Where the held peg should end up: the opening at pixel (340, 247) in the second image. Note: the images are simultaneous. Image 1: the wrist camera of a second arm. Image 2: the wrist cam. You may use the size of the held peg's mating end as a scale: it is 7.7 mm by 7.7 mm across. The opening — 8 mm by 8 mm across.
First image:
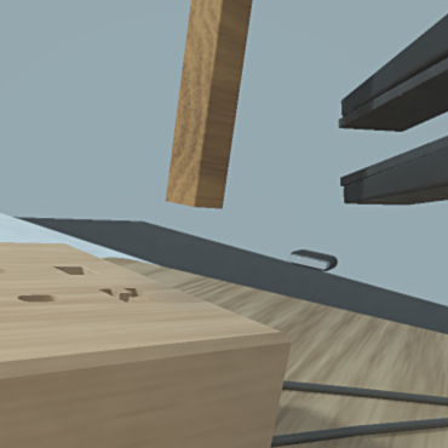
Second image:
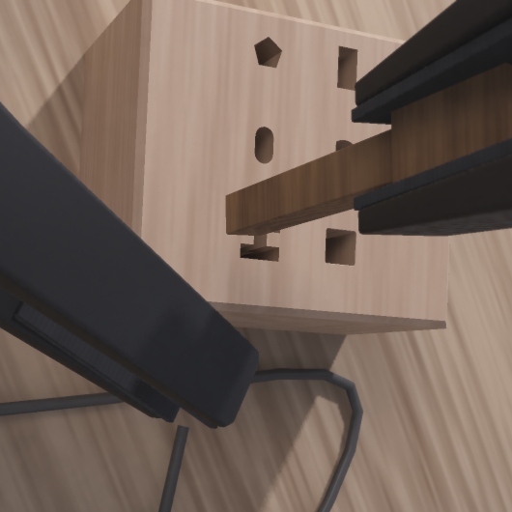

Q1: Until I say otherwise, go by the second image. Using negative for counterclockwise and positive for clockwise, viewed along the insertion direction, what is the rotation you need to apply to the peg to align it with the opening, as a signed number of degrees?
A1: +4°

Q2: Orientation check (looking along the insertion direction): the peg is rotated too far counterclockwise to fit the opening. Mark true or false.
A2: True

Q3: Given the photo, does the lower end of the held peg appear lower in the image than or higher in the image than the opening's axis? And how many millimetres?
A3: Higher, 12.0 mm

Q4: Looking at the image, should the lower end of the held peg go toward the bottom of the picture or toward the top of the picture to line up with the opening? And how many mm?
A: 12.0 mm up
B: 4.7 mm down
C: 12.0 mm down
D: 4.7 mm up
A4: C

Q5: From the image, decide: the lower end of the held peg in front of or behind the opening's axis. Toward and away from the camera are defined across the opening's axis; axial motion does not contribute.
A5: In front

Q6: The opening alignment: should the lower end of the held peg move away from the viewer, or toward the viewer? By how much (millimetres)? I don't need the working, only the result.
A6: Away, 33.5 mm

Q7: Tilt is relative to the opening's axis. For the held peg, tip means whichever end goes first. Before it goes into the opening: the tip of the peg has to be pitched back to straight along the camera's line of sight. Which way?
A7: Away from the lens

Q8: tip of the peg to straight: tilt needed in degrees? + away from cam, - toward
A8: +2°

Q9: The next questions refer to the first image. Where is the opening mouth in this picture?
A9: (76,270)

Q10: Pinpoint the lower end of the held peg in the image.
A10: (193,204)

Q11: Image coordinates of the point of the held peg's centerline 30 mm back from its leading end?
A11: (217,33)

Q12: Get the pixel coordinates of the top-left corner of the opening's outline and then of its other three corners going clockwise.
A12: (52,266), (82,266), (101,274), (70,274)

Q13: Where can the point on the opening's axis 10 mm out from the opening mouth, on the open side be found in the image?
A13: (82,227)

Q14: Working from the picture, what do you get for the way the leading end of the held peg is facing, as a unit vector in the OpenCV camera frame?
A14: [-0.14, 0.97, 0.19]

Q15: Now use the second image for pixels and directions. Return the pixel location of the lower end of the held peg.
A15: (243,215)

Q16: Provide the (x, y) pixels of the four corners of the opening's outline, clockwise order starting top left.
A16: (326,228), (356,231), (354,265), (325,262)

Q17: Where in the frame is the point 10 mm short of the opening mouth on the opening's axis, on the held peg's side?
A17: (365,241)

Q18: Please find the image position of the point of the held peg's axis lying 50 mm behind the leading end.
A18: (406,159)

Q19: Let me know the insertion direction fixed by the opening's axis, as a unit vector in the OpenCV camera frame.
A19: [-0.35, 0.02, 0.93]

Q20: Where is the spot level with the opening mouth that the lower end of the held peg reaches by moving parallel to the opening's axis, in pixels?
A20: (199,231)

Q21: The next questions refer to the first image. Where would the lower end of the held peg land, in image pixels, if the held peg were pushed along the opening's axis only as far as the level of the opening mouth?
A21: (176,315)

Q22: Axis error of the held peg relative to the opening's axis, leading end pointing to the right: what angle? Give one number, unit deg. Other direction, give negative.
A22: 1
